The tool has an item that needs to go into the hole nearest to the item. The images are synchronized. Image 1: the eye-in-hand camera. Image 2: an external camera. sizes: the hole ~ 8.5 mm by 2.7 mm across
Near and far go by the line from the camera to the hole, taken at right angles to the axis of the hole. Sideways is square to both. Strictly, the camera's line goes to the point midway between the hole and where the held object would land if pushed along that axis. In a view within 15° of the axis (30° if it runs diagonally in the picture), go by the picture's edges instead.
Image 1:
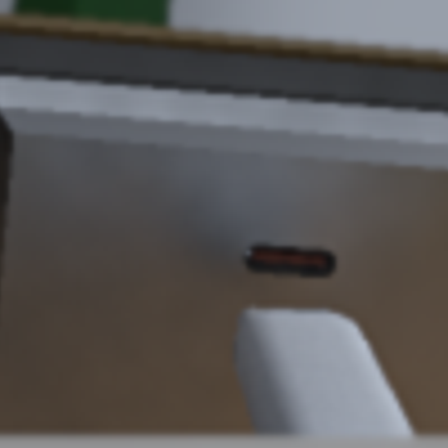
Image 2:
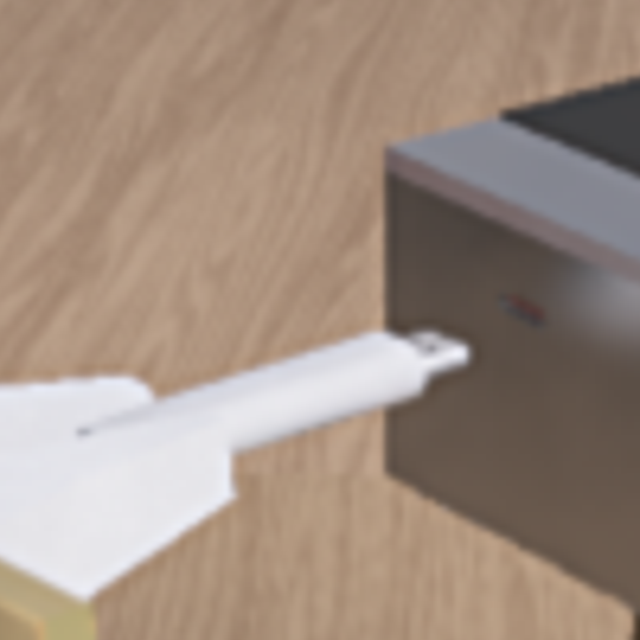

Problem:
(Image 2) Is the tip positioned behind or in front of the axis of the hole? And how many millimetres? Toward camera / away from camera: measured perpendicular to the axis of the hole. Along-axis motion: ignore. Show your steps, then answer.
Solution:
Image 2: tip at (446, 347), hole at (522, 309)
Image 1: tip at (286, 321), hole at (290, 261)
Let g be the gap along the axis, d the offset away from image 2's camera, and s the offset downward in image 2
s ≈ 1.6 mm
In image 2 it looks 9.7 mm out along the axis: 0.8 g + 0.61 d = 9.7
In image 1 it looks -3.0 mm across the axis (right is positive): -0.99 d - 0.15 s = -3.0
Solving: g = 10.0 mm, d = 2.8 mm
Final answer: 2.8 mm behind
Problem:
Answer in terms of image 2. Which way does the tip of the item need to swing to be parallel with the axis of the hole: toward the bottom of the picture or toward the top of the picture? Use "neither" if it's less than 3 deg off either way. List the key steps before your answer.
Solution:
Tip at (446, 347)
20 mm back along its center line: (306, 392)
If it were straight, that would be at (309, 390)
The difference has a component of 1.6 px toward the bottom of the picture
At about 8.92 px/mm, that's 1.6 / 8.92 = 0.2 mm
Its back end leans asin(0.2 / 20) = 1° that way, so its tip points toward the top of the picture
Final answer: neither
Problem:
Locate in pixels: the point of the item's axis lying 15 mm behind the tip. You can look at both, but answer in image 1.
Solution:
(311, 382)
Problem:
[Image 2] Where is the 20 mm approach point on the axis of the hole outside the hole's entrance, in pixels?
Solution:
(388, 350)
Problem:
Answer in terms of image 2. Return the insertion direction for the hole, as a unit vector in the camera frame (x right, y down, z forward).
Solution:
[0.71, -0.32, 0.63]
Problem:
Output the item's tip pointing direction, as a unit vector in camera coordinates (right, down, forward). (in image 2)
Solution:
[0.73, -0.33, 0.60]
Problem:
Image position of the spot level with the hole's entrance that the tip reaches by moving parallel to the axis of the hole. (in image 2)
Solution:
(512, 327)
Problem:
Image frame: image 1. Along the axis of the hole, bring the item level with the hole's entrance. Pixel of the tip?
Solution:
(268, 289)
